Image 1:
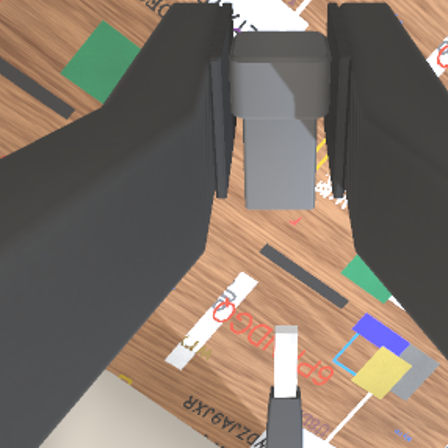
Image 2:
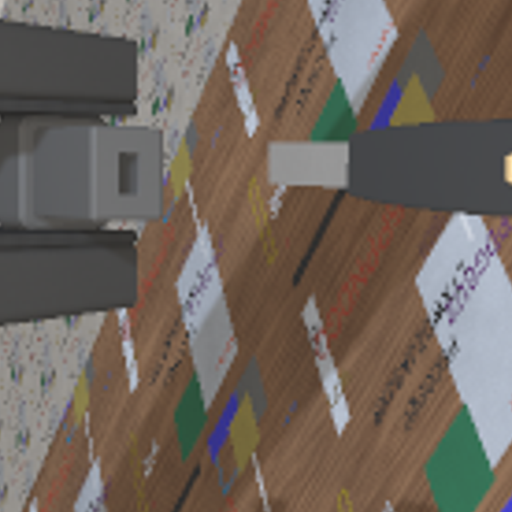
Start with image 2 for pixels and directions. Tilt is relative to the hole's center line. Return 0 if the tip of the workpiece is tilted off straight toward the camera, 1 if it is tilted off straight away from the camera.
1
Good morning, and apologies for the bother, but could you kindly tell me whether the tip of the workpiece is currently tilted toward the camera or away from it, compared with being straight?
Away
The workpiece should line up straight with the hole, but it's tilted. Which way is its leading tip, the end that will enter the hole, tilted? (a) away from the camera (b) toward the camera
a
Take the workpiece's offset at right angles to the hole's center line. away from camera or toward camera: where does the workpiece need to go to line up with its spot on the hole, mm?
toward camera, 1.0 mm
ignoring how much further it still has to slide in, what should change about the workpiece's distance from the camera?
make it closer
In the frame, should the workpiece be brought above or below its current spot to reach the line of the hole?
Below
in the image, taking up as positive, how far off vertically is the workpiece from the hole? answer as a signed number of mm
+1.1 mm
